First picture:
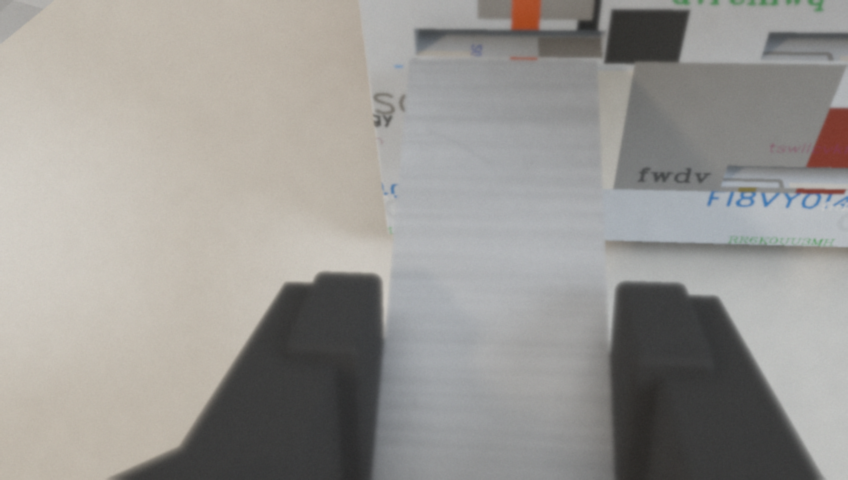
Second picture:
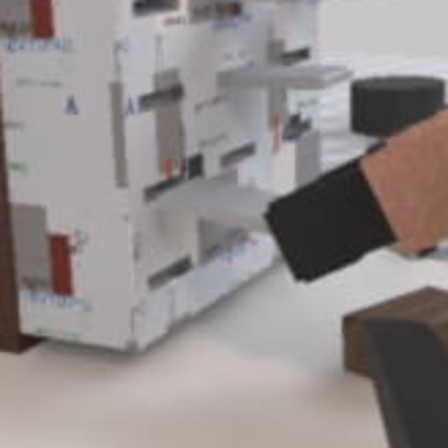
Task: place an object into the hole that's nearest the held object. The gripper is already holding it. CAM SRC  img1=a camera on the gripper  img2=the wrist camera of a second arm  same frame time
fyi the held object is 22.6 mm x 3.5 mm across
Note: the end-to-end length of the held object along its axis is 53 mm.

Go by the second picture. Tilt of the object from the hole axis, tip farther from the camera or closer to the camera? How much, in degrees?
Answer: closer, 2.3°

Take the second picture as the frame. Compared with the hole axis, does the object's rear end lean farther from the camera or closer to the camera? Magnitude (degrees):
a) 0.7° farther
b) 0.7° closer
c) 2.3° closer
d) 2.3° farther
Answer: d
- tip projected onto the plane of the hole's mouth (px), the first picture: (503, 46)
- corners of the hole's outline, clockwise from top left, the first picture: (413, 28), (606, 30), (602, 58), (415, 56)
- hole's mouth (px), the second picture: (166, 187)
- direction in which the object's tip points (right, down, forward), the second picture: [-0.87, -0.22, 0.44]

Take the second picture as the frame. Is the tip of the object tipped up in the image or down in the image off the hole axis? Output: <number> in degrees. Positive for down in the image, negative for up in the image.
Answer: -7.6

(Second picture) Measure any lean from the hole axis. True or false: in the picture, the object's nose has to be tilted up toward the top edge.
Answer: False
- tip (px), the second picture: (177, 191)
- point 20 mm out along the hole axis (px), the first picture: (505, 162)
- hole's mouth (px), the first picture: (508, 43)

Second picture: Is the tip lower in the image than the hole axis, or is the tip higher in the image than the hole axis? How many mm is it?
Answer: lower, 0.7 mm

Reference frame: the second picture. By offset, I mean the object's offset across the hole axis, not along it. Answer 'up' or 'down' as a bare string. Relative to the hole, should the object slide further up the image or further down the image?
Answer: up
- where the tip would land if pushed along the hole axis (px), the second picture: (165, 190)
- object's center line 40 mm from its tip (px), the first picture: (494, 375)
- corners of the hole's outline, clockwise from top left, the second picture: (142, 189), (187, 170), (188, 185), (143, 205)
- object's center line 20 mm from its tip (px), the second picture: (246, 207)
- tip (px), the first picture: (502, 67)

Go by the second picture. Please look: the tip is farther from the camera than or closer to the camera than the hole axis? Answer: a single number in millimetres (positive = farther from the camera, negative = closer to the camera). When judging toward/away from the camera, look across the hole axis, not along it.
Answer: -0.5

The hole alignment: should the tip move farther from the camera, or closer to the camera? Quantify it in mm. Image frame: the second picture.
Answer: farther, 0.5 mm
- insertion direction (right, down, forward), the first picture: [0.07, -0.79, 0.61]
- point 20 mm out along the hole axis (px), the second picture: (234, 193)

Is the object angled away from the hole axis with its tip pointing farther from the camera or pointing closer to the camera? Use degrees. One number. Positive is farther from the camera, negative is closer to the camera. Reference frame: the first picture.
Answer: -7.9
